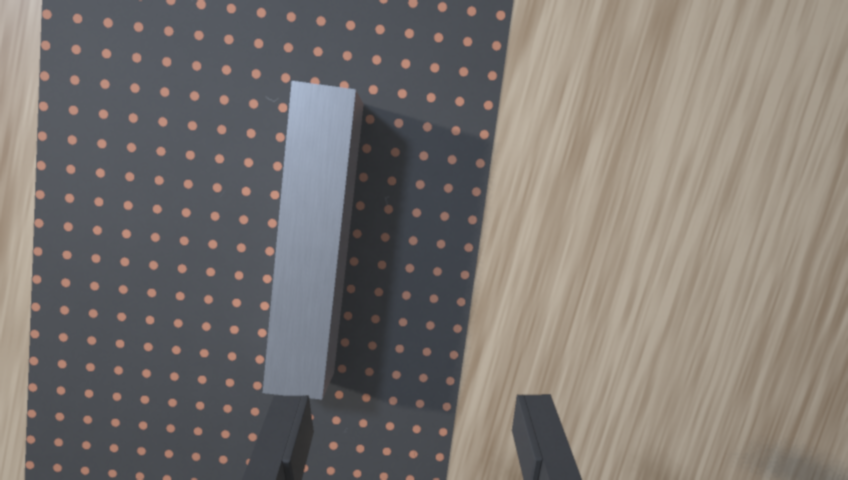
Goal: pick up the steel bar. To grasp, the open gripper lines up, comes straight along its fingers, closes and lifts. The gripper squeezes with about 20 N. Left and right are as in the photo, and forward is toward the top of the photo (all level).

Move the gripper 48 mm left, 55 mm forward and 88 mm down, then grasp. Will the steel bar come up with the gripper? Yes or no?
Yes
